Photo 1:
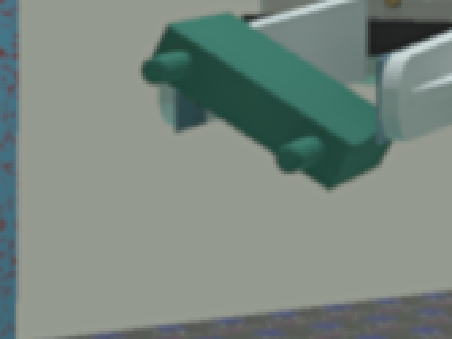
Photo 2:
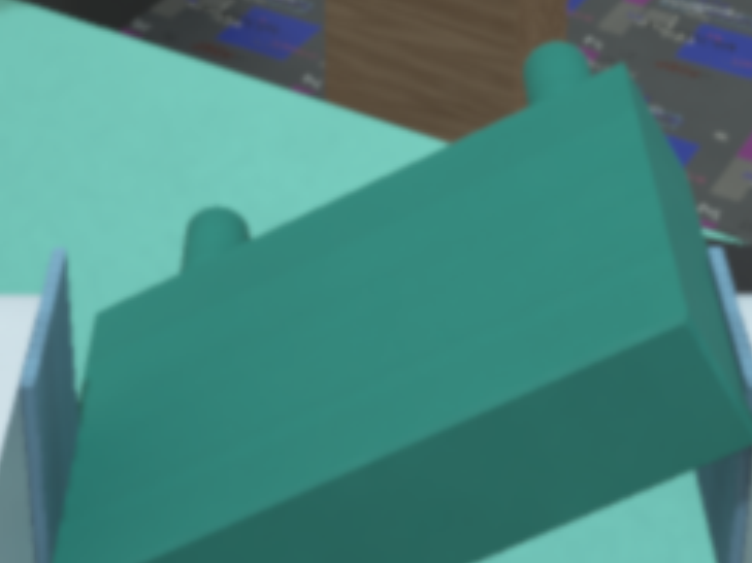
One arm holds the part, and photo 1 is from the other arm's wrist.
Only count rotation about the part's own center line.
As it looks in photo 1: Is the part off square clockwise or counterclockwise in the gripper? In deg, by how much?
29° clockwise
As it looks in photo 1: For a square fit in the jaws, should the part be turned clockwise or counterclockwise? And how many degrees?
29° counterclockwise
